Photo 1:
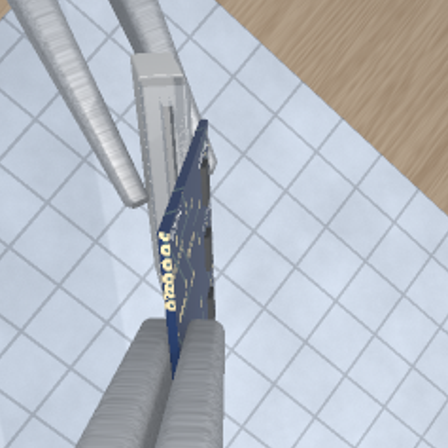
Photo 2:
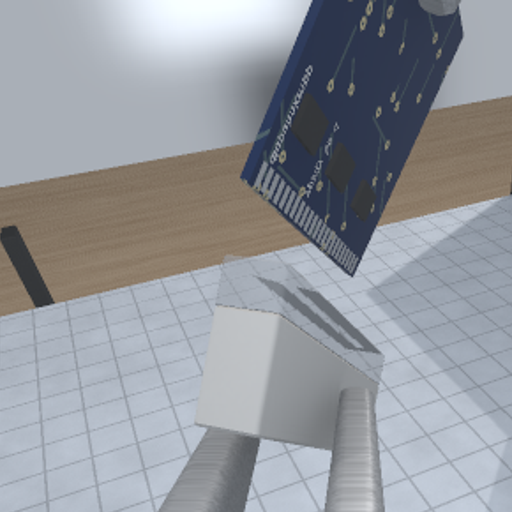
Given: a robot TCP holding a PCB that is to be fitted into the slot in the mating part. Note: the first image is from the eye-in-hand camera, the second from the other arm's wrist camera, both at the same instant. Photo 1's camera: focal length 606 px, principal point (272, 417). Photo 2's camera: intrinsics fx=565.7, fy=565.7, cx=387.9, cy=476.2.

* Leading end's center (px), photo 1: (208, 232)
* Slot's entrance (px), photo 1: (176, 213)
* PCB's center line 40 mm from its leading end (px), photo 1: (187, 328)
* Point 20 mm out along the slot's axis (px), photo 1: (191, 255)
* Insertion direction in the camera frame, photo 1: [-0.27, -0.70, 0.66]
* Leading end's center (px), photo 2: (308, 239)
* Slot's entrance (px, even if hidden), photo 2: (324, 317)
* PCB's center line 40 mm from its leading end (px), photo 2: (406, 16)
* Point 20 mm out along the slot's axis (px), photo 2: (345, 209)
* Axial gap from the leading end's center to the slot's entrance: 13.3 mm
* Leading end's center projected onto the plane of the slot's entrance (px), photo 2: (295, 311)
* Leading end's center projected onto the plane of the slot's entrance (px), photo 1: (197, 205)

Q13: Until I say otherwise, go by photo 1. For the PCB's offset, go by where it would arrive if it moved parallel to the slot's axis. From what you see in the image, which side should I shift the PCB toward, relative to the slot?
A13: The left

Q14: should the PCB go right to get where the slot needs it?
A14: no

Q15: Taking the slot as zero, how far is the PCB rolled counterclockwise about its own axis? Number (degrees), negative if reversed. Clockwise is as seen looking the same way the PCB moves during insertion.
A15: 0

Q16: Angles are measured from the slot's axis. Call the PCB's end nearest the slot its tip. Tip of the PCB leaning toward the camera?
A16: No

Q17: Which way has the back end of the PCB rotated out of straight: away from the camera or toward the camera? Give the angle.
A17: Toward the camera, 9°

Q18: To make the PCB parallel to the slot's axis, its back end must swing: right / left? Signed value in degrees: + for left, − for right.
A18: -15

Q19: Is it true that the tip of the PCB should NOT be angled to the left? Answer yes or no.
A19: no

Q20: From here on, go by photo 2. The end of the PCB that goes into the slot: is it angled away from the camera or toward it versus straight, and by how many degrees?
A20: Away from the camera, 11°

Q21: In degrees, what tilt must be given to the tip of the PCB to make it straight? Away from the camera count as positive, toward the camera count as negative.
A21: -11°
